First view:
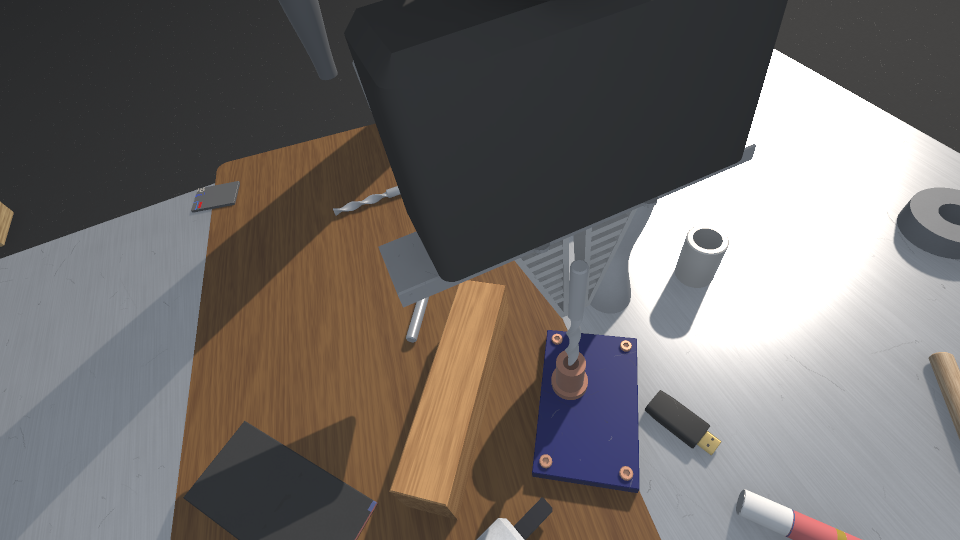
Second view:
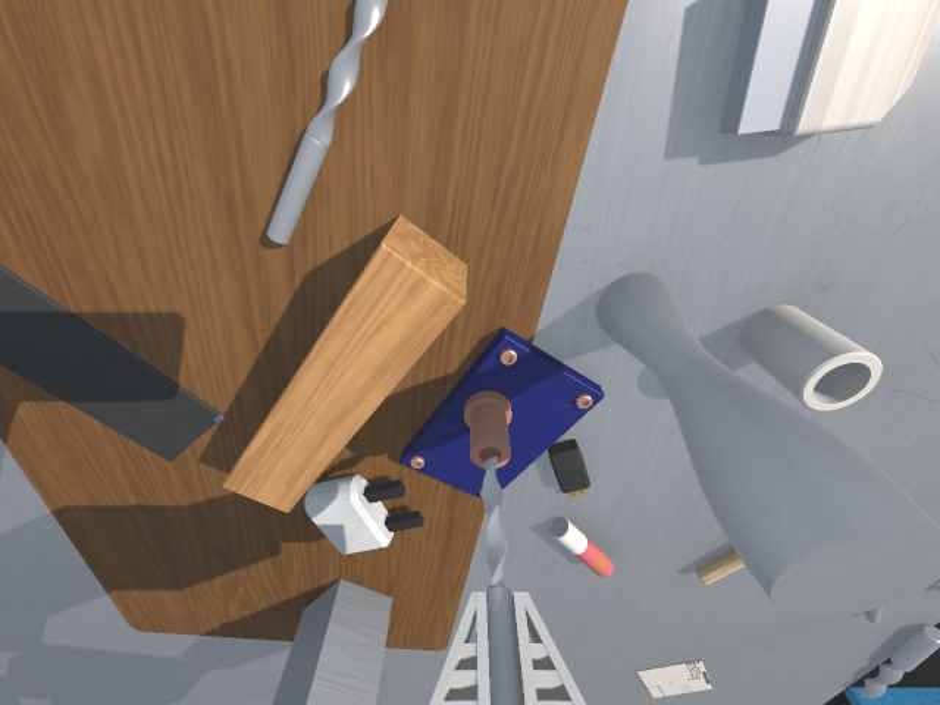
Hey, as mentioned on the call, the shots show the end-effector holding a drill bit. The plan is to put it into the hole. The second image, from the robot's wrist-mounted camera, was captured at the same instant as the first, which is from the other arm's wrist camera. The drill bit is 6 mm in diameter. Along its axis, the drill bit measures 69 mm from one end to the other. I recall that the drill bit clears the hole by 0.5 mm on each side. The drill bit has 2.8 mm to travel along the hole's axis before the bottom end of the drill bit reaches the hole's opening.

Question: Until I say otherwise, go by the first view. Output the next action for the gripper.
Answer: It's lined up and straight, so slide it straight in.
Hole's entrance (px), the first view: (571, 362)
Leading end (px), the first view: (571, 359)
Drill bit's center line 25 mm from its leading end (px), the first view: (573, 331)
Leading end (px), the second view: (490, 461)
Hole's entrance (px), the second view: (490, 455)
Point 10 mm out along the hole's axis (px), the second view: (491, 480)
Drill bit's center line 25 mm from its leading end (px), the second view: (495, 537)
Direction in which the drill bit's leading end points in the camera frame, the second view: [0.00, -0.54, 0.84]
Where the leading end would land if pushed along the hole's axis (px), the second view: (490, 455)
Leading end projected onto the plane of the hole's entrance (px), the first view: (571, 362)
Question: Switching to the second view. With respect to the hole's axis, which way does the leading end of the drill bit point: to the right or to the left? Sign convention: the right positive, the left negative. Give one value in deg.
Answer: 0.0
